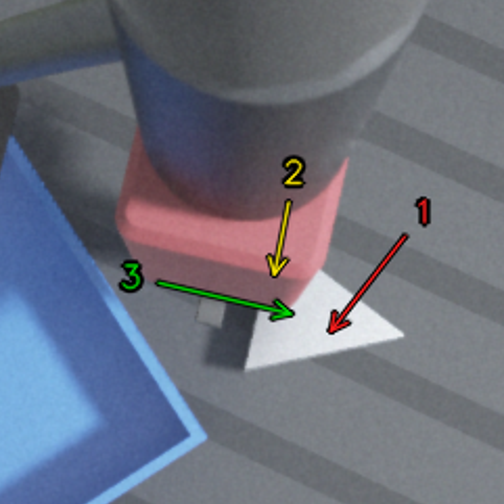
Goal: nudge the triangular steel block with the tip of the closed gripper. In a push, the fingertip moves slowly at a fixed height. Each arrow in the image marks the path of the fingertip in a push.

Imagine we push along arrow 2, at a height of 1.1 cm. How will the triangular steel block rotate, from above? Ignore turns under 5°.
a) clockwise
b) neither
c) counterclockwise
c
